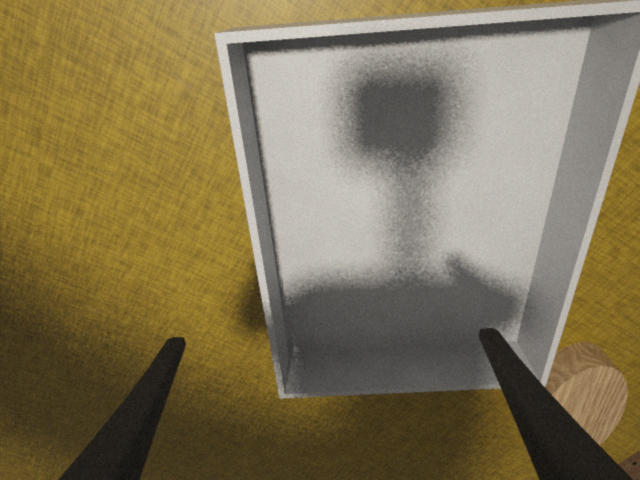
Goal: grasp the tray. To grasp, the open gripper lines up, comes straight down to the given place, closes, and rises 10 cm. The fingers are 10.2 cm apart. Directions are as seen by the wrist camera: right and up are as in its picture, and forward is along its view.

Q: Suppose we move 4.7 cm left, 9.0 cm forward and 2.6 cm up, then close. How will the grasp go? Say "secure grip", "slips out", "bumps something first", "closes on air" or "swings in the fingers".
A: secure grip
